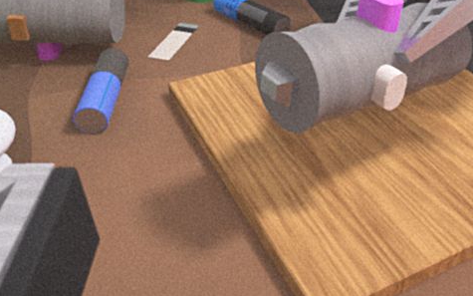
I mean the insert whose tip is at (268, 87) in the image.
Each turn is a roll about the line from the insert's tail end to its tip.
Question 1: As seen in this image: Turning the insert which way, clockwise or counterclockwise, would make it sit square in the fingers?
Counterclockwise

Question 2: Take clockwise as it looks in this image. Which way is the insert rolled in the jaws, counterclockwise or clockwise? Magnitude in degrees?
28° clockwise

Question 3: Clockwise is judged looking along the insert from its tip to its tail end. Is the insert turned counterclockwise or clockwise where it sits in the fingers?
Clockwise

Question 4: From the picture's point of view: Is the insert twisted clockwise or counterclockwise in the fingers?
Clockwise
